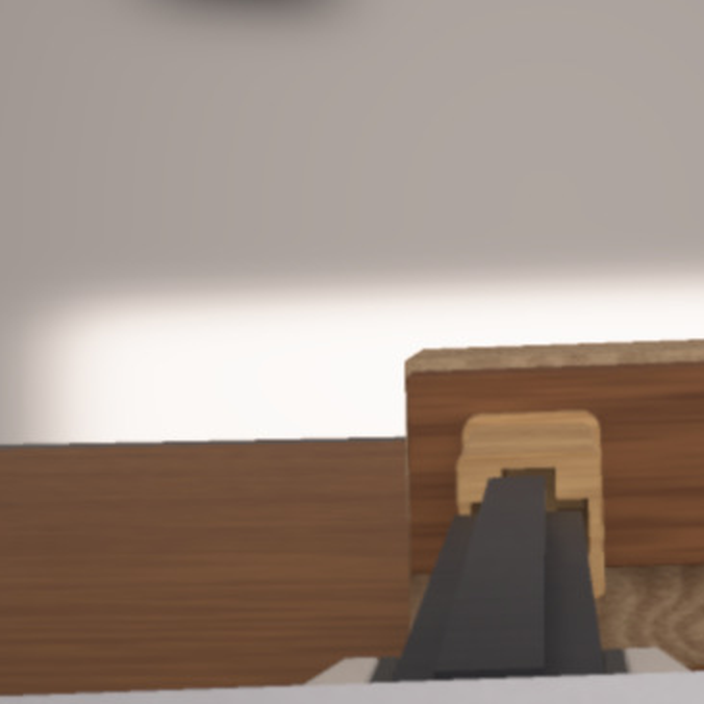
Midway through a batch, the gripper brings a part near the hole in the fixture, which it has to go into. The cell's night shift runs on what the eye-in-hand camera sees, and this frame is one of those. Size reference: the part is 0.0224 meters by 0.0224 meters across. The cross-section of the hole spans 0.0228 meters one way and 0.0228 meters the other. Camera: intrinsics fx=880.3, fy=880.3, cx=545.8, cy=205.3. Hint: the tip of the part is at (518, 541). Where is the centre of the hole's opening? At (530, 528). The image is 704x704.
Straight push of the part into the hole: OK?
No. Move the part 1.9 mm right and 1.7 mm to the far side. Then slide it straight in.
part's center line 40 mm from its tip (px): (509, 636)
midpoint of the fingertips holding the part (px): (502, 689)
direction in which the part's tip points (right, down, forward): [0.00, 0.07, 1.00]
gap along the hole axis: 14.5 mm
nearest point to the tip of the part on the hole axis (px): (528, 552)
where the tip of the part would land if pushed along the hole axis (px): (521, 518)
